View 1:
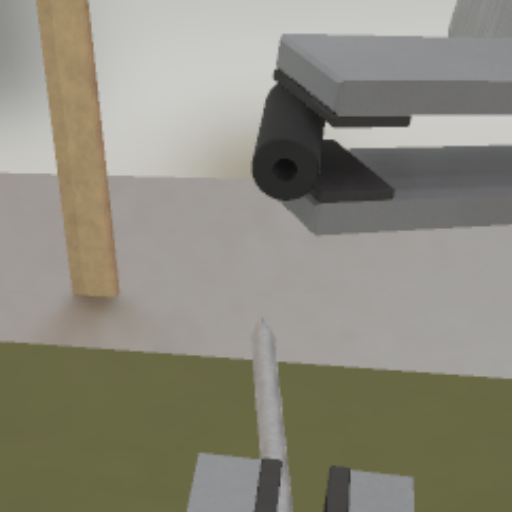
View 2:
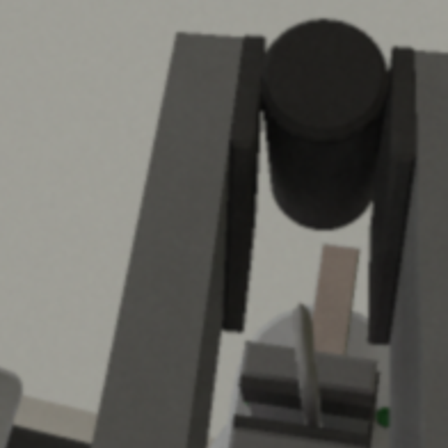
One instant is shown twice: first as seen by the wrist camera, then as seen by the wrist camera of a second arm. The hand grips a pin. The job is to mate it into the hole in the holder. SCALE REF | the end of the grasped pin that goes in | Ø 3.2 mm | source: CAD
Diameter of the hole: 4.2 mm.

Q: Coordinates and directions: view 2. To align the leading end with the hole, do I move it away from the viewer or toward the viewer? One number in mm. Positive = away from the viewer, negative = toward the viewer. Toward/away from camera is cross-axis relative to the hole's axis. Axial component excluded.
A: -0.3

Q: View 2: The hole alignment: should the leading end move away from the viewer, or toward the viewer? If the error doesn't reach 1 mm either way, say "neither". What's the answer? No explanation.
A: neither

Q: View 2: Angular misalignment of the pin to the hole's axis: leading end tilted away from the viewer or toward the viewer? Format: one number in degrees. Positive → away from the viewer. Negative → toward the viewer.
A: 8
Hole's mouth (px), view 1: [285, 170]
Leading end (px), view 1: [260, 318]
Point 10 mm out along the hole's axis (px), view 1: [281, 194]
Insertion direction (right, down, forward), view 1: [0.07, -0.60, 0.80]
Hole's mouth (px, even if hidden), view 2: [323, 180]
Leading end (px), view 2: [300, 303]
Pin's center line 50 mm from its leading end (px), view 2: [311, 409]
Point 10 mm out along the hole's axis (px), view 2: [323, 208]
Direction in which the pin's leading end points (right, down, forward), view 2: [-0.07, -0.51, -0.86]
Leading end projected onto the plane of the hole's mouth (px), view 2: [292, 179]
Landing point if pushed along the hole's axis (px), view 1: [288, 151]

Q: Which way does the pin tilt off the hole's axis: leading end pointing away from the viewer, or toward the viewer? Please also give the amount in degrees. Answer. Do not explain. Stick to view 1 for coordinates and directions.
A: Toward, 2°
